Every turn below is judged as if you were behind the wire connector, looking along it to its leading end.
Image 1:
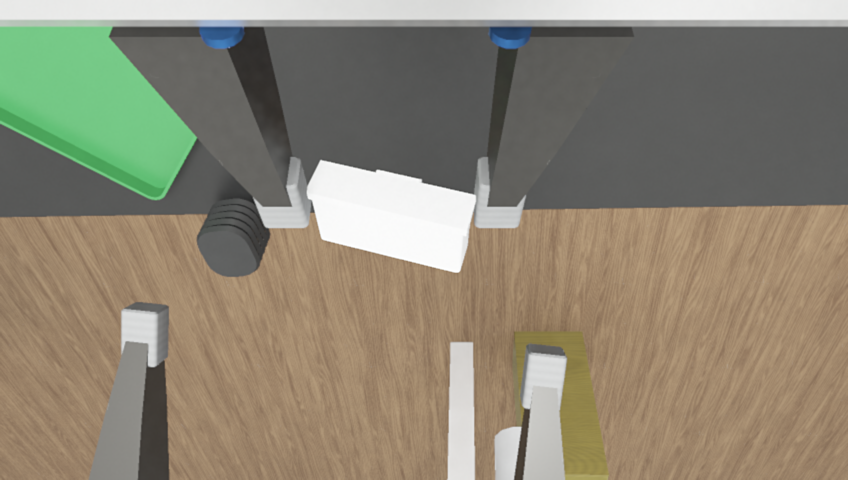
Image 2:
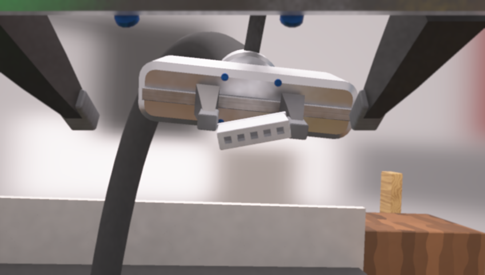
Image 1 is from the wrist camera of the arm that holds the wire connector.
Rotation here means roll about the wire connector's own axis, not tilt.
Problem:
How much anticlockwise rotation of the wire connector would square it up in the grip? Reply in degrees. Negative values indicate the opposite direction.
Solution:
16

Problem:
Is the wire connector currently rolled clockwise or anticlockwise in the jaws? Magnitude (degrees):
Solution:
Clockwise, 16°
